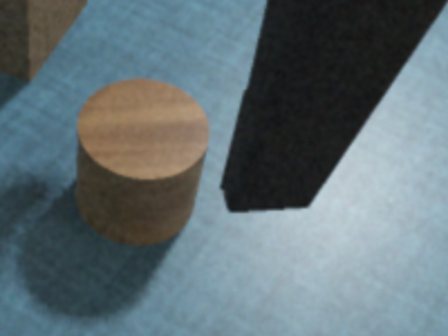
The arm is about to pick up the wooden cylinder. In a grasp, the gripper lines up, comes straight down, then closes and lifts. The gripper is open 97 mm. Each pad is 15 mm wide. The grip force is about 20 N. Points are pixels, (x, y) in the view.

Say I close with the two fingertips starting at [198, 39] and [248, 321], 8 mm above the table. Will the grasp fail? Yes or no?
Yes
